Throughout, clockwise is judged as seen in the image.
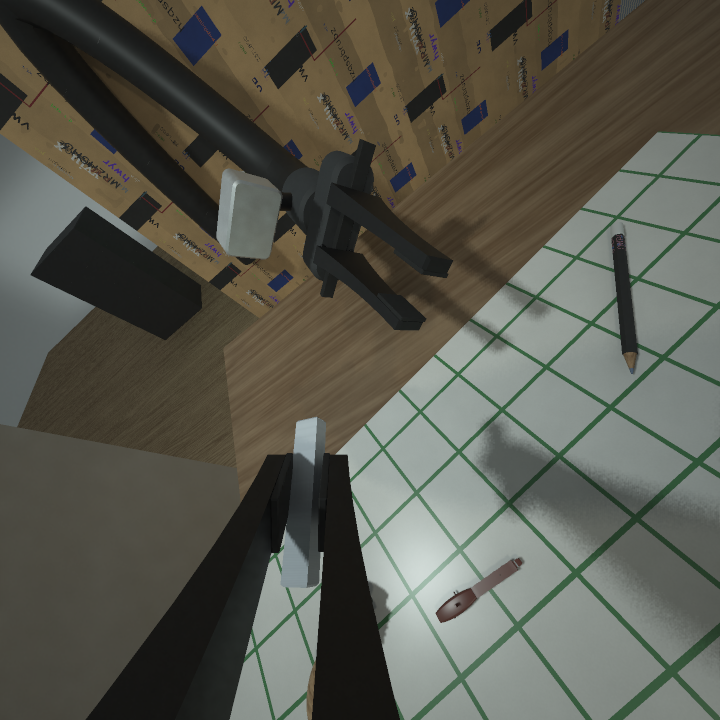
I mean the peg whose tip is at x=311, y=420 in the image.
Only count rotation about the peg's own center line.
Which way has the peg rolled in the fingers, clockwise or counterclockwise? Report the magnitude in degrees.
counterclockwise, 31°
